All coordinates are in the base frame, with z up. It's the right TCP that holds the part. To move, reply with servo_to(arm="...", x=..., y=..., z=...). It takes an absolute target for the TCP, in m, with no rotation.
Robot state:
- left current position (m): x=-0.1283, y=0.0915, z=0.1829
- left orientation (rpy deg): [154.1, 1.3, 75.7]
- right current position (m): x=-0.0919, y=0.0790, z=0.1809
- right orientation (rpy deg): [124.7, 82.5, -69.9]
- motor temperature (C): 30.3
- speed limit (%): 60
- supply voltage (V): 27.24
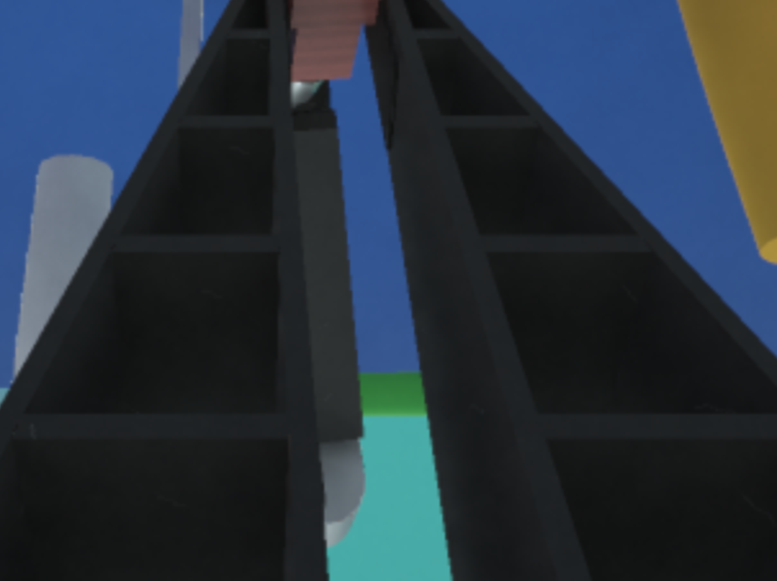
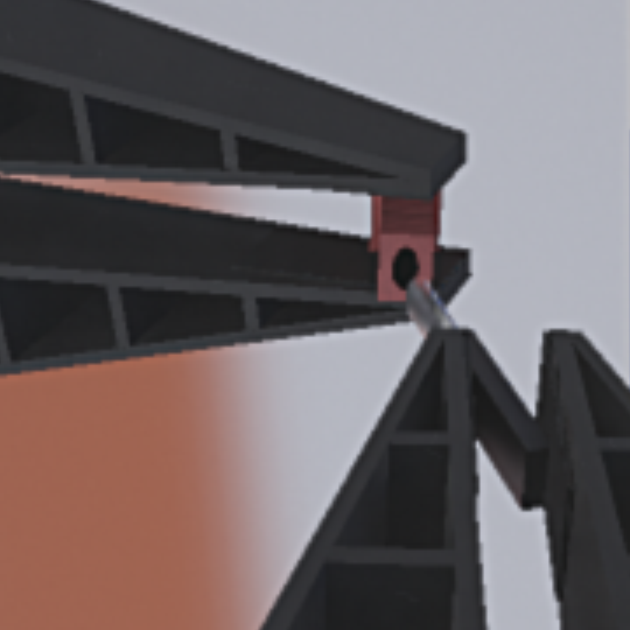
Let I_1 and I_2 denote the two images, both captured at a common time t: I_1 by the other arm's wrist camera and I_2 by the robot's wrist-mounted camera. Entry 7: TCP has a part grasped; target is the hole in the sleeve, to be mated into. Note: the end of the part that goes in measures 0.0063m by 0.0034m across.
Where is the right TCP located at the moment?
x=-0.0919, y=0.0790, z=0.1809
